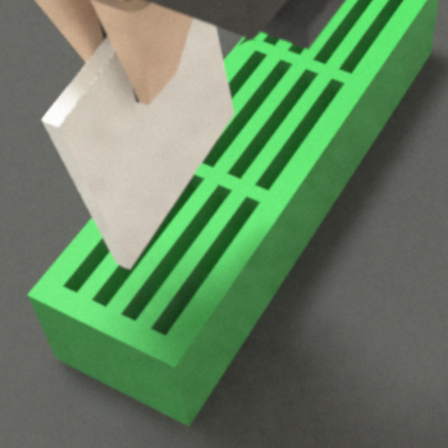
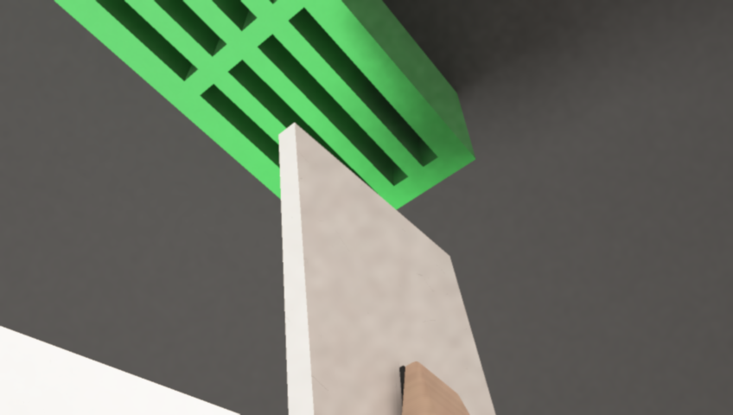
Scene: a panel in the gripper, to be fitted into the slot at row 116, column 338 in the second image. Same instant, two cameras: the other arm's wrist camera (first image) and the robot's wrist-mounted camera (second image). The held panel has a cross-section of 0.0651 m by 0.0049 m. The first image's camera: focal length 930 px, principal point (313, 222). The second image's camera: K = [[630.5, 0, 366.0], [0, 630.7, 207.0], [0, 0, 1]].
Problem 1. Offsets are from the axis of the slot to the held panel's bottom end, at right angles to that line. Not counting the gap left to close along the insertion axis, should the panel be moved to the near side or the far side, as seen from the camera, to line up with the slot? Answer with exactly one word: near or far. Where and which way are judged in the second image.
far
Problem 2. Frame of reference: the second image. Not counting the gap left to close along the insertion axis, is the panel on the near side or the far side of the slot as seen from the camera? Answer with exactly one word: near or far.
near
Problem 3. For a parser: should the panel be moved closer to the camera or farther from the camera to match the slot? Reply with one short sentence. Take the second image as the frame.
It should be moved farther from the camera.
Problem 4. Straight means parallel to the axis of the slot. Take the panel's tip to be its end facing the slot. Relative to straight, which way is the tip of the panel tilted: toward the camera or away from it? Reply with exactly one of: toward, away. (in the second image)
toward
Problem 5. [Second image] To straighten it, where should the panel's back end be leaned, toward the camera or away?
It should be leaned toward the camera.
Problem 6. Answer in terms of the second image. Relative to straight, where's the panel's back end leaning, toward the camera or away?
It's leaning away from the camera.
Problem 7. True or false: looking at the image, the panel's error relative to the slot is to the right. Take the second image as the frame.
True
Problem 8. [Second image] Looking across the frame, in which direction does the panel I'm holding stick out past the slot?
To the right.
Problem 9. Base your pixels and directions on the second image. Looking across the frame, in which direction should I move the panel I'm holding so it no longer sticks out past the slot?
To the left.
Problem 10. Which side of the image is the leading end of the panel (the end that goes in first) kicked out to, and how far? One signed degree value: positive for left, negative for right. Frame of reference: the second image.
6°
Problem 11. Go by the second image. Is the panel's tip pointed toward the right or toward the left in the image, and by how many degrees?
Toward the left, 6°
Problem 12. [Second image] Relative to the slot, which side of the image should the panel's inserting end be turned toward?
Right
